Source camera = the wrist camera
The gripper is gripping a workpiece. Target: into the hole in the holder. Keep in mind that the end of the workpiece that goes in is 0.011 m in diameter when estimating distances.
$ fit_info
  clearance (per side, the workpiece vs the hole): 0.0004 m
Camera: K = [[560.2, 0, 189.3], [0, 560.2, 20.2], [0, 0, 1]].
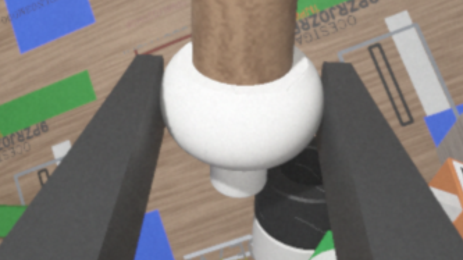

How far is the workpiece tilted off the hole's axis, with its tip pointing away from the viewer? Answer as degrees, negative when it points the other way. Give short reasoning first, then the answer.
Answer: If it were straight, the workpiece would be seen about 49° from end-on
It's seen about 49° from end-on
Its rear end leans 49 - 49 = 0°
Answer: 0

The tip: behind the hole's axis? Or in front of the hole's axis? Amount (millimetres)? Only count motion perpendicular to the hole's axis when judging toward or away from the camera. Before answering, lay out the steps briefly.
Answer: Tip at [237, 178], hole at [307, 164]
Gap along the axis ≈ 0.1 mm
Pushed straight in, it lands at [237, 179]
Its miss has a component of 22.5 px toward the viewer
Scale that way ≈ 3.32 px/mm
Offset = 22.5 / 3.32 = 6.8 mm
Answer: in front, 6.8 mm

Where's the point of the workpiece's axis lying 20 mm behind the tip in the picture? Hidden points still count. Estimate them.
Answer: [240, 91]

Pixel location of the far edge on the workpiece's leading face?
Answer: [240, 161]

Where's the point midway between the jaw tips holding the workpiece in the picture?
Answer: [240, 93]

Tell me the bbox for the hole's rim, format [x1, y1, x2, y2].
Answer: [278, 146, 337, 184]

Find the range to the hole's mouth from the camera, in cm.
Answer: 12.0 cm

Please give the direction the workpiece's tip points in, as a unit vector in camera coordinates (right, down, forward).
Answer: [0.01, 0.91, 0.42]

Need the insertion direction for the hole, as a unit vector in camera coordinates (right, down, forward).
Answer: [0.01, 0.91, 0.42]

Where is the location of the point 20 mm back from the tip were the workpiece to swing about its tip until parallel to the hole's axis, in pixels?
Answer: [240, 91]

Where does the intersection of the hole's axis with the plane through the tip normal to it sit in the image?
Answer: [307, 164]
